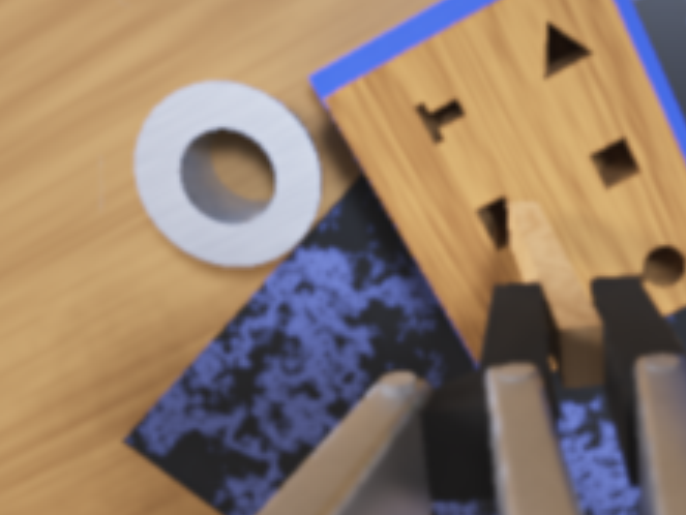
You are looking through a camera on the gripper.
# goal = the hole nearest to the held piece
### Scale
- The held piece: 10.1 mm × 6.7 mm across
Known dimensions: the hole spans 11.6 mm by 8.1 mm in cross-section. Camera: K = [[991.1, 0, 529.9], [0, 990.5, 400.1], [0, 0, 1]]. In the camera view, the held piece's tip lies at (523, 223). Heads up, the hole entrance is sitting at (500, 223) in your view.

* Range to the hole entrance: 24.2 cm
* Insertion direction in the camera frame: [-0.03, -0.39, 0.92]

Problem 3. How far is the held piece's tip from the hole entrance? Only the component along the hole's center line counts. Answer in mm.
Unclear from nearly end-on: about 0 to 15 mm. A look from the side would settle it.

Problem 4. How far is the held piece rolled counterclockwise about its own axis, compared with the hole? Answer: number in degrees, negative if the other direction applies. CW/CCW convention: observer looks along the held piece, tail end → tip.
-23.8

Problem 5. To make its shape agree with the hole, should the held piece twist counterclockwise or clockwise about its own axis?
Counterclockwise

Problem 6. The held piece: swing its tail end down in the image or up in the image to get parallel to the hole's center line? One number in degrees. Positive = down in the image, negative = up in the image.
-0.8

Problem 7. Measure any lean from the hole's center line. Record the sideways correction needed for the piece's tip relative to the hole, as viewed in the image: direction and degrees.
Right, 4.9°

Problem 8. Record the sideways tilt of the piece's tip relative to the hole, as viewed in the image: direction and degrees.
Left, 4.9°

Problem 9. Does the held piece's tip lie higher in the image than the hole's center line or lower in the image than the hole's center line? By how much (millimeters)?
Higher, 1.1 mm

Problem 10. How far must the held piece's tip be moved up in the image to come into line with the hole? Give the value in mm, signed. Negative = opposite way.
-1.1
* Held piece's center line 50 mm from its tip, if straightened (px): (529, 283)
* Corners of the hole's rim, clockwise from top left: (474, 210), (504, 194), (526, 236), (497, 251)
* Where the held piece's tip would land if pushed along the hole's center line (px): (523, 218)
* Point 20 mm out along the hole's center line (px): (500, 244)
